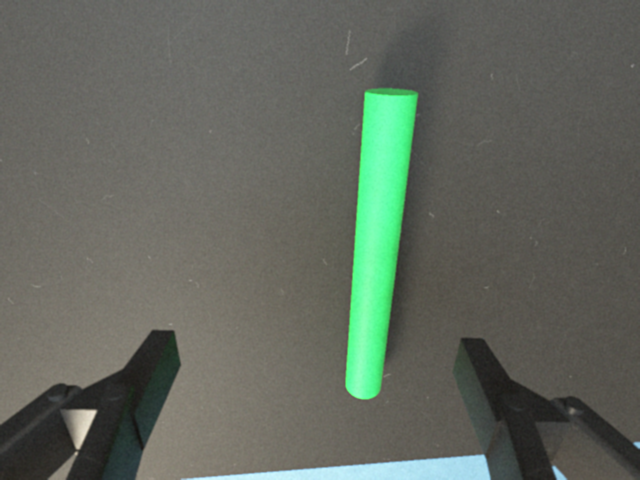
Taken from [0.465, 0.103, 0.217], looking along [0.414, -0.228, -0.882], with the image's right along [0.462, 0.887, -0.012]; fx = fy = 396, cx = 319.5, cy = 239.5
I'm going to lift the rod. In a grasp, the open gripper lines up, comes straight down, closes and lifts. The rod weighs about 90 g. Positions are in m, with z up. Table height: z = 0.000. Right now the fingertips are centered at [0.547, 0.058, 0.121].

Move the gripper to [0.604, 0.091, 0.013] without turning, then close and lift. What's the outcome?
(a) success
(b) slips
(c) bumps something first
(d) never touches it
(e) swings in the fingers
a

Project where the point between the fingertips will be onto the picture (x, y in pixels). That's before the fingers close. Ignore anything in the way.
[411, 268]

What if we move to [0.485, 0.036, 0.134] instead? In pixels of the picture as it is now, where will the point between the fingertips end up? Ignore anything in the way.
[117, 254]

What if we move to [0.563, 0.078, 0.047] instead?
[369, 252]

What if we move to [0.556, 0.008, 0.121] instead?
[205, 415]

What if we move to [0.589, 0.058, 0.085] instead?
[362, 357]
